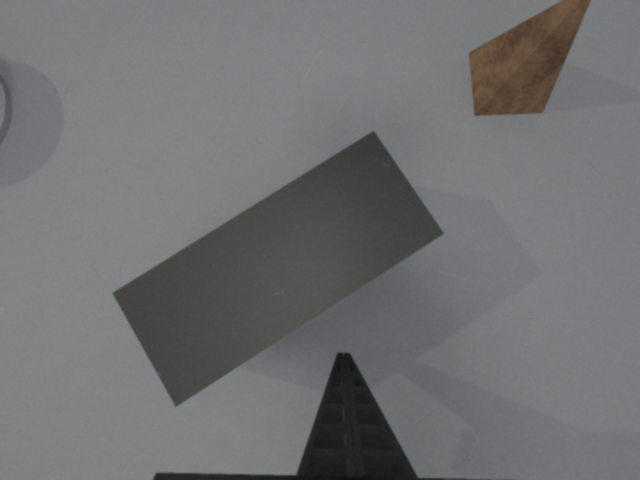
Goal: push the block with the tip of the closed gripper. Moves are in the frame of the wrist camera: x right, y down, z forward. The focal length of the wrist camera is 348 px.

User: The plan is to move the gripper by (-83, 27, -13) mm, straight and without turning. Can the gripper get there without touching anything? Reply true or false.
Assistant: true

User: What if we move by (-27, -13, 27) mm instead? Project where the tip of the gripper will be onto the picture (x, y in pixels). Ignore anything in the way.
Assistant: (293, 321)

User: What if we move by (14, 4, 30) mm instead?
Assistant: (362, 348)

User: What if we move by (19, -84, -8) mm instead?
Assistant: (384, 192)

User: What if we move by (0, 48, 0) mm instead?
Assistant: (343, 453)

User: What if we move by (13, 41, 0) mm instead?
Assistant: (368, 439)

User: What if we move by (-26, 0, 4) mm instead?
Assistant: (294, 355)
